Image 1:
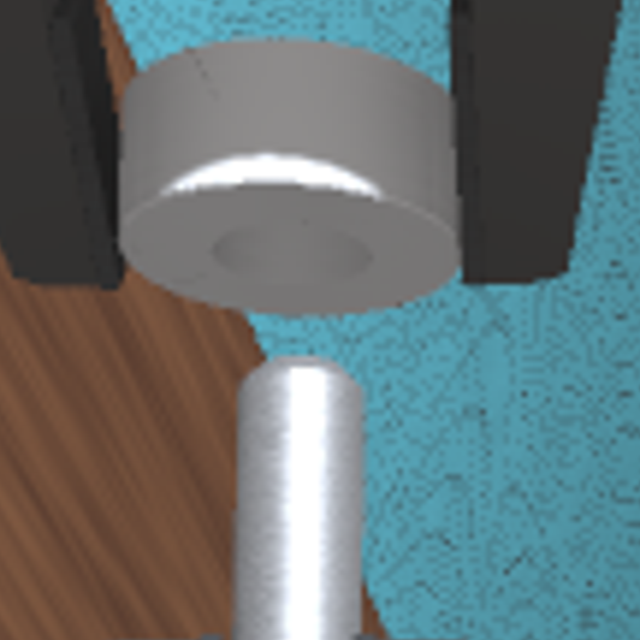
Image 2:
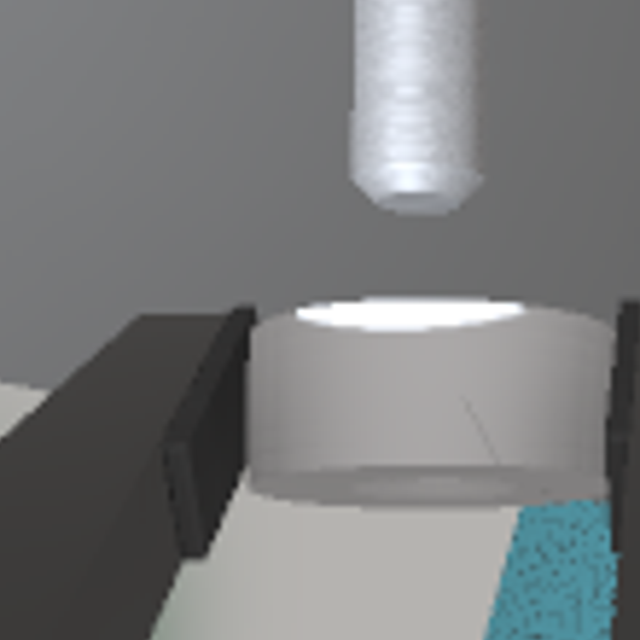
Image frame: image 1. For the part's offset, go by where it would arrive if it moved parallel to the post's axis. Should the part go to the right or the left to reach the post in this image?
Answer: The right
